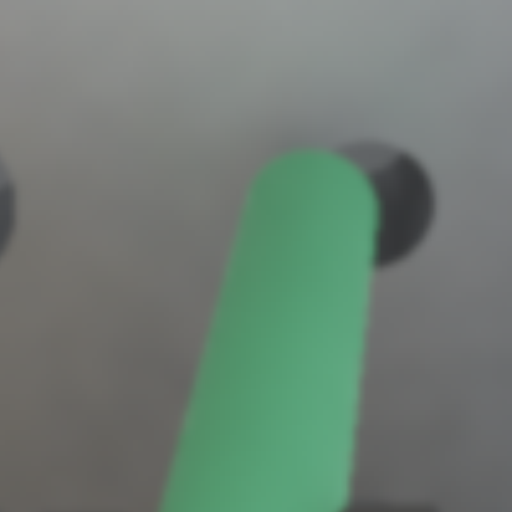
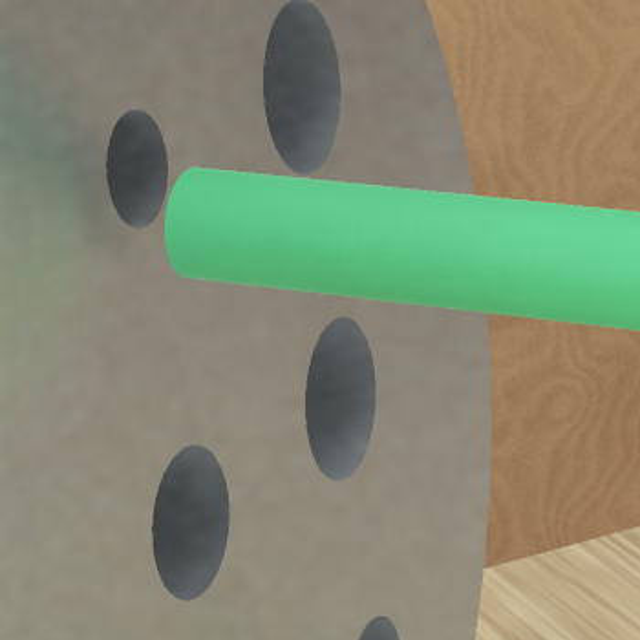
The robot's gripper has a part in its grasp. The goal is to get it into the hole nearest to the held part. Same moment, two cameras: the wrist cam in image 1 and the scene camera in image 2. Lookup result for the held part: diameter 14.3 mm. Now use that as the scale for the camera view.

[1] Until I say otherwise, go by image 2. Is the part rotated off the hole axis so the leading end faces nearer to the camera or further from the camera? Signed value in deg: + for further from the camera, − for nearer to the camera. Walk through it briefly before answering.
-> If it were straight, the part would be seen about 61° from end-on
It's seen about 62° from end-on
Its back end leans 62 - 61 = 1° further from the camera, so its leading end points nearer to the camera
Answer: -1
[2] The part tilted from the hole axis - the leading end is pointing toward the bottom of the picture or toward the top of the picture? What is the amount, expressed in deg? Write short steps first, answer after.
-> Leading end at (191, 222)
50 mm back along its center line: (556, 262)
If it were straight, that would be at (554, 227)
The difference has a component of 35.2 px toward the bottom of the picture
At about 8.19 px/mm, that's 35.2 / 8.19 = 4.3 mm
Its back end leans asin(4.3 / 50) = 5° that way, so its leading end points toward the top of the picture
Answer: 5° up
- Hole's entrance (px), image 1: (366, 206)
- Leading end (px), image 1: (310, 212)
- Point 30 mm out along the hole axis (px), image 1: (381, 310)
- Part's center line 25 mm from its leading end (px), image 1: (293, 301)
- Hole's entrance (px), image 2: (138, 169)
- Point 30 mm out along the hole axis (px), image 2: (347, 169)
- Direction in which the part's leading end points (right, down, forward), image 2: [-0.95, -0.13, 0.28]
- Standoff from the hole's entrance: 8.0 mm
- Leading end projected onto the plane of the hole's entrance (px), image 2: (137, 222)
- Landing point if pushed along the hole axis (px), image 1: (309, 187)
